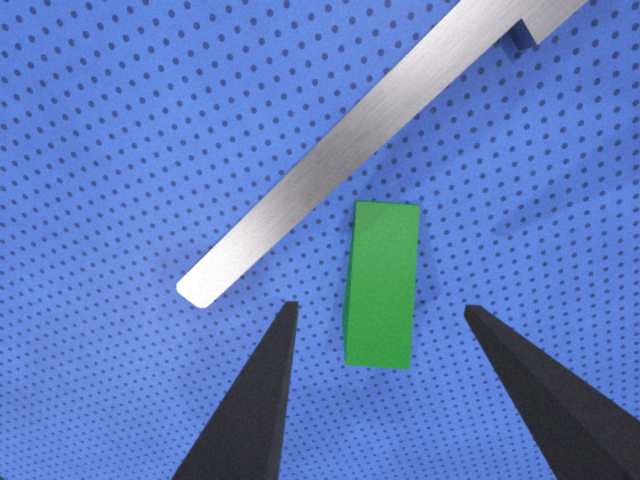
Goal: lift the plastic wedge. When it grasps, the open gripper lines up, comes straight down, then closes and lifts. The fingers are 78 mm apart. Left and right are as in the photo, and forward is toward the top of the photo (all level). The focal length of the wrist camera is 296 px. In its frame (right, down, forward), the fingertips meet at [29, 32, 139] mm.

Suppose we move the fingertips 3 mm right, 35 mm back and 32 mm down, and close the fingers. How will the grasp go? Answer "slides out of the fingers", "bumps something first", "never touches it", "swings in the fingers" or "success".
success

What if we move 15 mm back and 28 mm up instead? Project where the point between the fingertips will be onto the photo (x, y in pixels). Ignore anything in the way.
[390, 380]

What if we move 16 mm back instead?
[378, 334]

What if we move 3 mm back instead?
[380, 313]

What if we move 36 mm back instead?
[375, 366]

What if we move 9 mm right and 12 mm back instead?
[398, 329]
